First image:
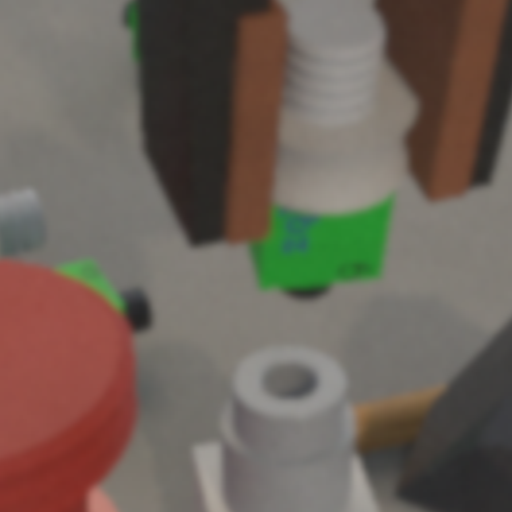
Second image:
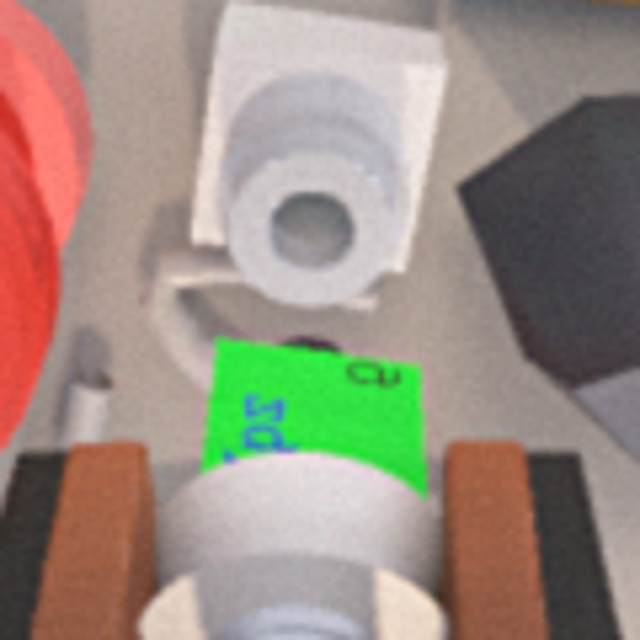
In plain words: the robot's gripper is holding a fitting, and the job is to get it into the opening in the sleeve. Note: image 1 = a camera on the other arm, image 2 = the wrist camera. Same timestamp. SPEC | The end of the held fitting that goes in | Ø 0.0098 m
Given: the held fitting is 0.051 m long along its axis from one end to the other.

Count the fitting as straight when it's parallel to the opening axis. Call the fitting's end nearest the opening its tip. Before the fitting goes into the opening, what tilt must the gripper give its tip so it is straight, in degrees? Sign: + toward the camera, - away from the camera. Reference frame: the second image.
-10°
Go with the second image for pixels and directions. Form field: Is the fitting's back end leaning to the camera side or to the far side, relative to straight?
The back end leans 10° to the far side.
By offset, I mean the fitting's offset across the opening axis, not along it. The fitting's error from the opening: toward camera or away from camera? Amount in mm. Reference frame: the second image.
Away from camera, 5.2 mm.
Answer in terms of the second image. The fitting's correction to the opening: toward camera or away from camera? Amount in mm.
Toward camera, 5.2 mm.
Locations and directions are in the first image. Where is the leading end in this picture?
(303, 280)
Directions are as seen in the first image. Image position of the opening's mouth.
(289, 379)
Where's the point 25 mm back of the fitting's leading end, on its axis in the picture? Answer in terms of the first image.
(317, 164)
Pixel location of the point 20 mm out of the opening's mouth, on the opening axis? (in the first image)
(291, 286)
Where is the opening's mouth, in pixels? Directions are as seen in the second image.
(310, 232)
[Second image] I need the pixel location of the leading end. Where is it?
(306, 372)
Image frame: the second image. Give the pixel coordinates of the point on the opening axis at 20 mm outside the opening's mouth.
(307, 307)
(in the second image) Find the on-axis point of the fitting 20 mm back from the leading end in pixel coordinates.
(301, 508)
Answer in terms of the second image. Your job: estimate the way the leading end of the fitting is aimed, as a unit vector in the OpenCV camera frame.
[0.00, -0.73, 0.69]
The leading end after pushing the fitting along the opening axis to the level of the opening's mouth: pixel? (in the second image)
(311, 271)
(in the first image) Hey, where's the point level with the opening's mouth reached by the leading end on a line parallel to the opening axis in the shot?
(300, 397)
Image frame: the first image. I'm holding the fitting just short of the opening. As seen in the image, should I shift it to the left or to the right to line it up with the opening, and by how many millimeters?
To the left, 2.0 mm
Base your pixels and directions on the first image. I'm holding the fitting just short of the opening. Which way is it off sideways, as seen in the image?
Right.
